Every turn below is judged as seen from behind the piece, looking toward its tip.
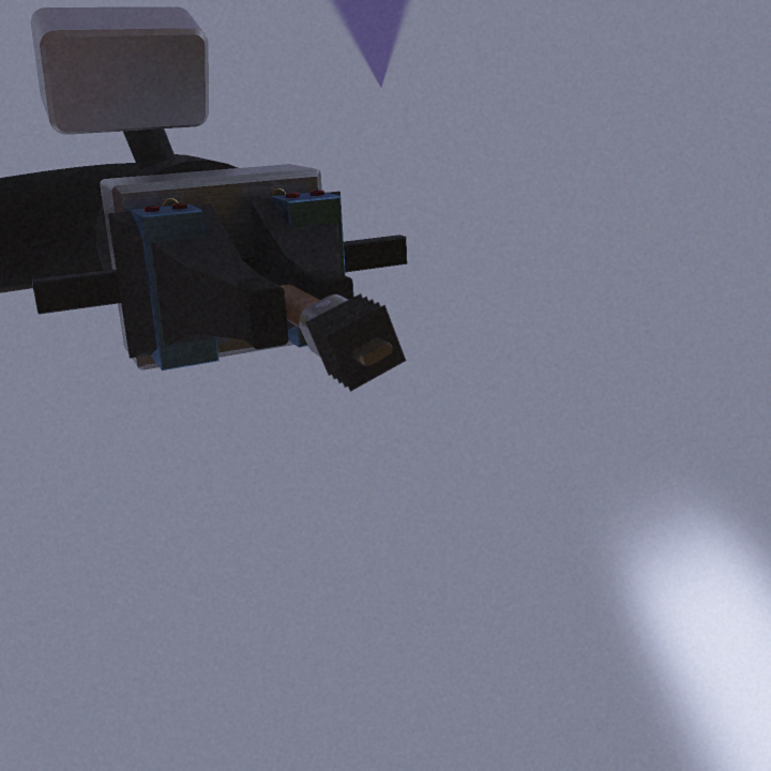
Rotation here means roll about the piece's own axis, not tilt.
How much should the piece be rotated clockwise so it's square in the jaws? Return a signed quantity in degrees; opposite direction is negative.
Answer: -19
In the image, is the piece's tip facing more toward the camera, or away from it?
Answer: Toward
